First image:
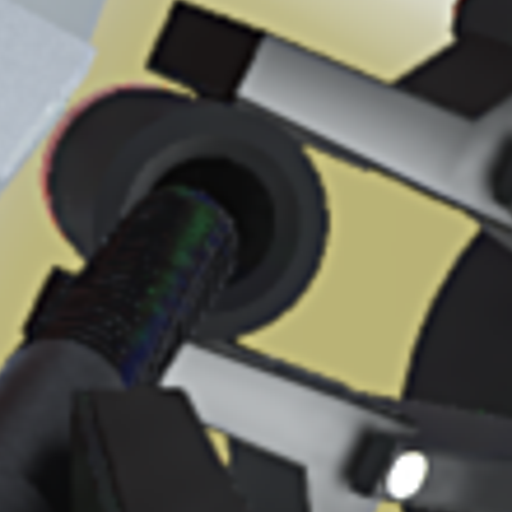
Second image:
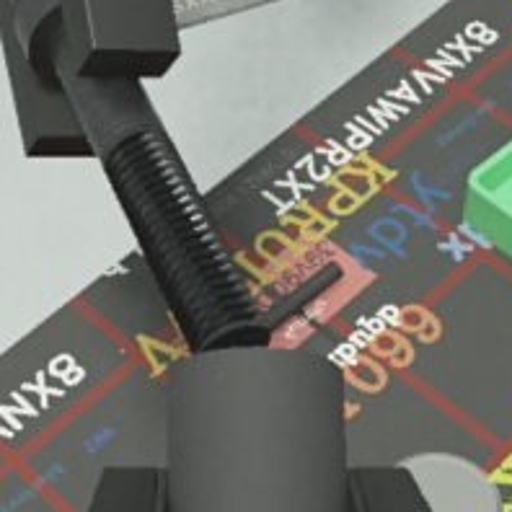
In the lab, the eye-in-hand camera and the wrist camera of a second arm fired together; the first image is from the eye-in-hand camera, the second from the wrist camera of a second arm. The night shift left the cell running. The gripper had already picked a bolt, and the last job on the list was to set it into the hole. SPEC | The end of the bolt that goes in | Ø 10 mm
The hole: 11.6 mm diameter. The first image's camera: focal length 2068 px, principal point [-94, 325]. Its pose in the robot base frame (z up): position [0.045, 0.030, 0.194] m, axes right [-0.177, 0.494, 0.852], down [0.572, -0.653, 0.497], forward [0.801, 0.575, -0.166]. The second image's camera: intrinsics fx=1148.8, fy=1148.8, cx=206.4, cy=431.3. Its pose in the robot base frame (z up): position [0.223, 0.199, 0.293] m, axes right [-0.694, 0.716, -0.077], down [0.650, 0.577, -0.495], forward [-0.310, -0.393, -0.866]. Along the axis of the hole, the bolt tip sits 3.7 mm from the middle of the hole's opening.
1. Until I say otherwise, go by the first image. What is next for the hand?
Tilt the bolt's rear end 22.5 deg to the right and 13.7 deg toward the top of the picture, pivoting on its tip. Shift the bolt 3 mm to the right and 1 mm toward the top of the picture. Then push it straight in.
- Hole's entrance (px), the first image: [211, 225]
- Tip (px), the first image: [179, 241]
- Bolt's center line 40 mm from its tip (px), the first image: [30, 449]
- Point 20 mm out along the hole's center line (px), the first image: [258, 254]
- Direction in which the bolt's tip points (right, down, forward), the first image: [0.36, -0.38, 0.86]
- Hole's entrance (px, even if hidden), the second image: [255, 375]
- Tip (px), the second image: [235, 350]
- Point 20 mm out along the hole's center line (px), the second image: [253, 212]
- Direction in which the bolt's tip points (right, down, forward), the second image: [0.37, 0.80, -0.46]
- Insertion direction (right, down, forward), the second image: [0.00, 0.97, -0.25]
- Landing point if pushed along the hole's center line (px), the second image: [235, 381]
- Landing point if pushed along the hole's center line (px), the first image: [172, 236]
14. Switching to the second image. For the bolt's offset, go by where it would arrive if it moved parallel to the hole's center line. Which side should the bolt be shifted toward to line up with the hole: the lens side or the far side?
the lens side
